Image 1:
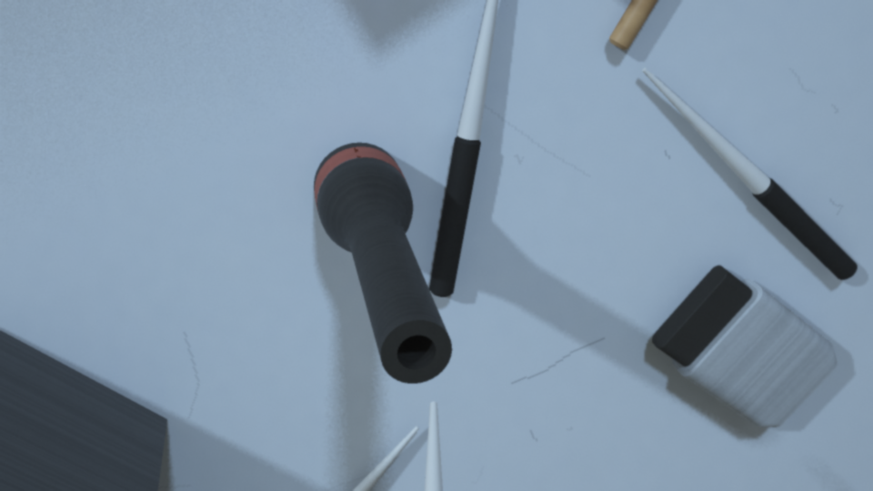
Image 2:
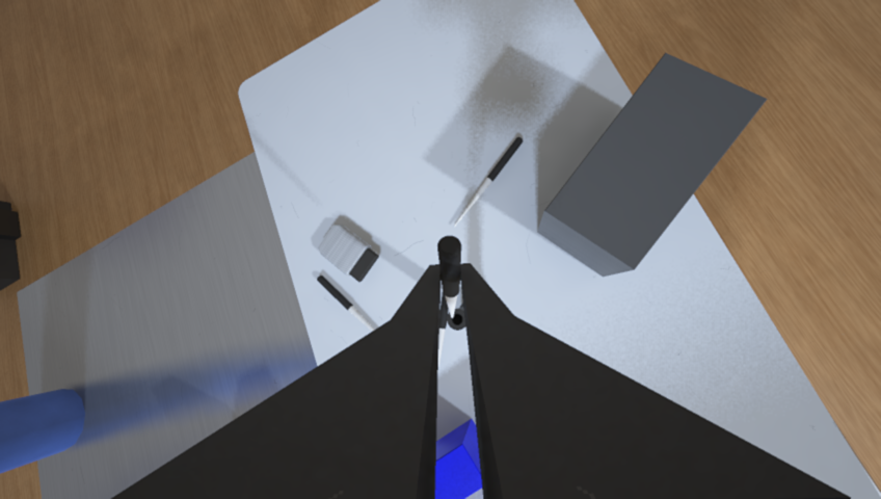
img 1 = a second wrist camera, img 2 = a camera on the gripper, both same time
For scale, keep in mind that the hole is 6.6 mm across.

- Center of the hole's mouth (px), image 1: [416, 352]
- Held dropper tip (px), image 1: [433, 403]
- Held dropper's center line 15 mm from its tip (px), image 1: [433, 483]
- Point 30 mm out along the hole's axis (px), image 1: [454, 461]
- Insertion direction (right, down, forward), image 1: [-0.19, -0.39, 0.90]
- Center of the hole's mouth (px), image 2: [457, 319]
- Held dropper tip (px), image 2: [452, 316]
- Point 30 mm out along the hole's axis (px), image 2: [446, 323]
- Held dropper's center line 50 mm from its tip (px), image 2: [451, 289]
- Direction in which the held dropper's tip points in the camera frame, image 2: [0.04, 0.40, 0.92]
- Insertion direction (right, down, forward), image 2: [0.22, 0.14, 0.96]
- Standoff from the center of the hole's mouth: 12.2 mm
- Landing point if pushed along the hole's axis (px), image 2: [456, 315]
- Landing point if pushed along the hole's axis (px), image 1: [419, 364]

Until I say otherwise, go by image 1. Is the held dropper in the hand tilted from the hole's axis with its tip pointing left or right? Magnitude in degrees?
Right, 14.3 deg

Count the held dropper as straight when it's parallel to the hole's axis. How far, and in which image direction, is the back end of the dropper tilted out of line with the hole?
14.3° to the left

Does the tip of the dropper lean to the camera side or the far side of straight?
It leans to the camera side, by 11.5°.

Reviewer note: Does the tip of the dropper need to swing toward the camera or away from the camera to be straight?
The tip needs to swing 11.5° away from the camera.

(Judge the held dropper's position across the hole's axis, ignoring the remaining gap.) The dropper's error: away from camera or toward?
Away from the camera.

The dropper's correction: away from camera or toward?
Toward the camera.

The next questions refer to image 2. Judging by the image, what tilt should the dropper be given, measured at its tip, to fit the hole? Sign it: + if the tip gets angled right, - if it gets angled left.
10.1°

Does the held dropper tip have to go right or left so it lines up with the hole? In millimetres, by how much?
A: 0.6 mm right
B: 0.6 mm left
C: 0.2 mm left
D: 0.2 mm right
A
